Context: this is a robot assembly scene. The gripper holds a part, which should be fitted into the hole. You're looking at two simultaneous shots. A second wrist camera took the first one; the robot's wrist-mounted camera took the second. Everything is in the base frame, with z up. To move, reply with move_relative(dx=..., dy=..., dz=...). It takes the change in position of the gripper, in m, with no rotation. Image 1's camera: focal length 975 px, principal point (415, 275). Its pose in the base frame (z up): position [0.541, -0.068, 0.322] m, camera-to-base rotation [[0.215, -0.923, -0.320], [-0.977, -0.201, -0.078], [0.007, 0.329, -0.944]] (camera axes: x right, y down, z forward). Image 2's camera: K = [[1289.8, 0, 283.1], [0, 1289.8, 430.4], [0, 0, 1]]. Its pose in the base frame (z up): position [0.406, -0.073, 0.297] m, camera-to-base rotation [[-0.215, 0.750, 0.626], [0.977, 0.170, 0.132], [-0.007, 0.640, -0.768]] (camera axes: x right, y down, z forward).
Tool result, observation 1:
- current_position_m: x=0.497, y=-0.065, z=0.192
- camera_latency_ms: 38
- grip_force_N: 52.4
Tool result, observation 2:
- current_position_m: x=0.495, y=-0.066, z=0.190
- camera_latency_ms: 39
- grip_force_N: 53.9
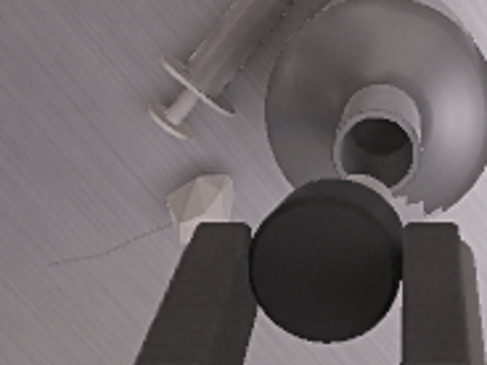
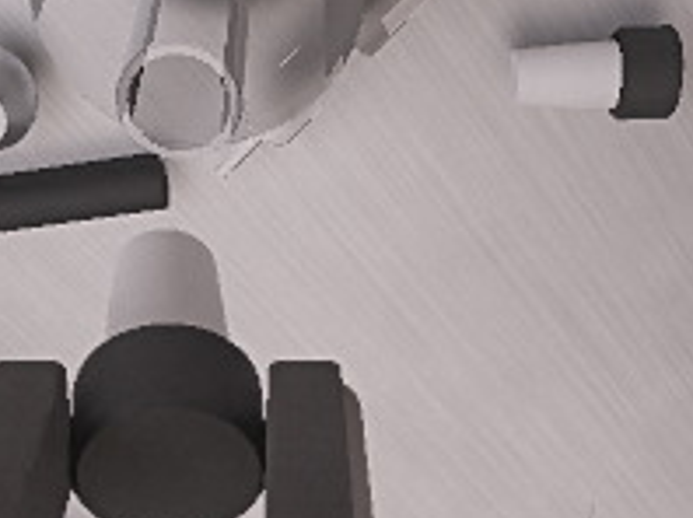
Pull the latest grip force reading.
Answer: 53.9 N

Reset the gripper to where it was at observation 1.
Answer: move_relative(dx=0.002, dy=0.001, dz=0.002)

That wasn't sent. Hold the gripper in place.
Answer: move_relative(dx=0.000, dy=0.000, dz=0.000)
